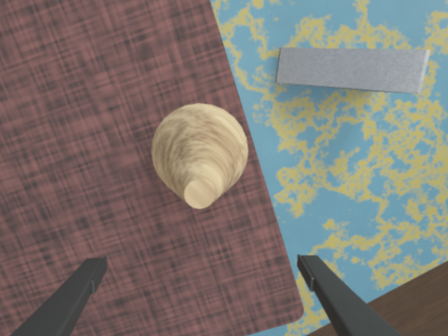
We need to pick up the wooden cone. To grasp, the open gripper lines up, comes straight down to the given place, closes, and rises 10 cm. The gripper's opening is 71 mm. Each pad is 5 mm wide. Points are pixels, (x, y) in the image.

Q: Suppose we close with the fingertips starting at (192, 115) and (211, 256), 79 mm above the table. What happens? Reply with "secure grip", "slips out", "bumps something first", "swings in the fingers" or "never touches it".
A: secure grip
